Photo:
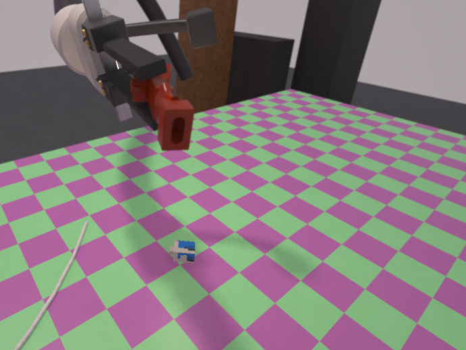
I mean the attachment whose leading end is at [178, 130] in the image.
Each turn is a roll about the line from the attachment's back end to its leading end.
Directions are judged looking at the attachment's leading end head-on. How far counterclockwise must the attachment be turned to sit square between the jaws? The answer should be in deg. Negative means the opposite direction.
17
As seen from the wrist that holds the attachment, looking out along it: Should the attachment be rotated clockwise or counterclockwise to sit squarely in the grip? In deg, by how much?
17° clockwise
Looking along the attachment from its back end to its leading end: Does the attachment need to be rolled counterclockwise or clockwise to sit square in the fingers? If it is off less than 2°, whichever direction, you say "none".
clockwise
